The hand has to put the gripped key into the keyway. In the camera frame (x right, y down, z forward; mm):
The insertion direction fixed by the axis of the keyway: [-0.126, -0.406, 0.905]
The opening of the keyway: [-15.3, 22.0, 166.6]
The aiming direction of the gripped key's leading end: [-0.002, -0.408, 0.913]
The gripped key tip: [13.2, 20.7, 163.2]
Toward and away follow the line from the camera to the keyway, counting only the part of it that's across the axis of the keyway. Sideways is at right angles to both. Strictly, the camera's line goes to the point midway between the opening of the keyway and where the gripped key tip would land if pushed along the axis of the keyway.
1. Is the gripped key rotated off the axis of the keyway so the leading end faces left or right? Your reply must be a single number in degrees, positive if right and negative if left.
+7

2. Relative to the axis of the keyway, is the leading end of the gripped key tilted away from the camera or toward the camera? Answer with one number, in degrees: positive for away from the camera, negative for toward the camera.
+1

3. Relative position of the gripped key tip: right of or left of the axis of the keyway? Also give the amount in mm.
right, 28.0 mm
